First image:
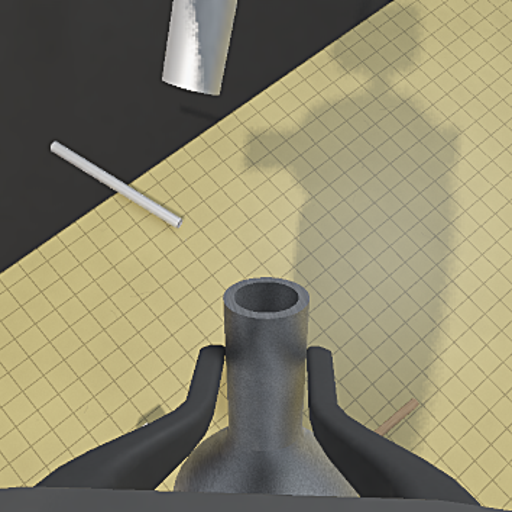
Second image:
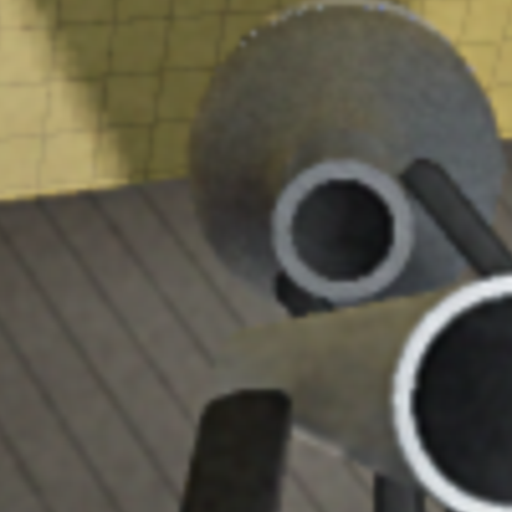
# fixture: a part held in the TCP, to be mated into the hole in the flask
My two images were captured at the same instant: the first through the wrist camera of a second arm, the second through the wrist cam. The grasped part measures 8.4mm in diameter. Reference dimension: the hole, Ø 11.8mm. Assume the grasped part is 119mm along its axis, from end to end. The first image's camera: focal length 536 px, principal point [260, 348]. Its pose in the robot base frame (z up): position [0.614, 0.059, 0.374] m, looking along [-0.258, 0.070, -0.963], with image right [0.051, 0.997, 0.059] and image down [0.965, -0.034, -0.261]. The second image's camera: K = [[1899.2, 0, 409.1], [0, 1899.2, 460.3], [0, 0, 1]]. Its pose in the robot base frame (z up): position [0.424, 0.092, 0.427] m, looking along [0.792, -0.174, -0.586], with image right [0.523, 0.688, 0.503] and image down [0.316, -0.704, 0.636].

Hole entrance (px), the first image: [266, 296]
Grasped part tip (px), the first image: [190, 87]
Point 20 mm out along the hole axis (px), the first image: [267, 186]
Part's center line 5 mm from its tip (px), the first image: [197, 48]
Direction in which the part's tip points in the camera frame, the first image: [-0.24, 0.85, 0.47]
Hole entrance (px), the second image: [343, 230]
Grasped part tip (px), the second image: [257, 370]
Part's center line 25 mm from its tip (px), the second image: [280, 373]
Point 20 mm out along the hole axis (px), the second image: [341, 262]
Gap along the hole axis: 34.6 mm
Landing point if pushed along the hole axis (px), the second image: [272, 299]
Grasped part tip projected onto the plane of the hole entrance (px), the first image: [204, 297]
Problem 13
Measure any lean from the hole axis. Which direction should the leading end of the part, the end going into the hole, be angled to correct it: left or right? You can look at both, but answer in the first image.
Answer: right
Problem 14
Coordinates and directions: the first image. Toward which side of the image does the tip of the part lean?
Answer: Left
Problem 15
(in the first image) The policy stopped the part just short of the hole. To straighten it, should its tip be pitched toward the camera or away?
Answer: Its tip should be pitched away from the camera.
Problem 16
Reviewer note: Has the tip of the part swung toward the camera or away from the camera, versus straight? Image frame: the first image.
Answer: The tip has swung 4.0° toward the camera.
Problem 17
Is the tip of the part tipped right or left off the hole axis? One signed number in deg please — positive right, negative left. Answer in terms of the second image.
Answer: -7.3
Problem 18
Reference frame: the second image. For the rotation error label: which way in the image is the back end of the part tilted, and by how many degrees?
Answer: Right, 7.3°
